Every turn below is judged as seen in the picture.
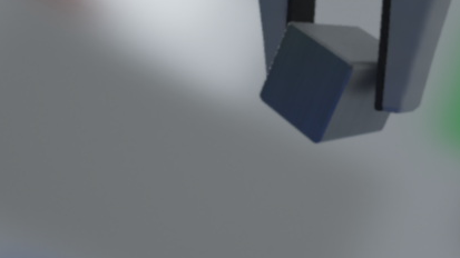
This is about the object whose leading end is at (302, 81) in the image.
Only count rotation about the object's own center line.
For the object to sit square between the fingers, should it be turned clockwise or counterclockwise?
counterclockwise
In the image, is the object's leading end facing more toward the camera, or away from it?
toward
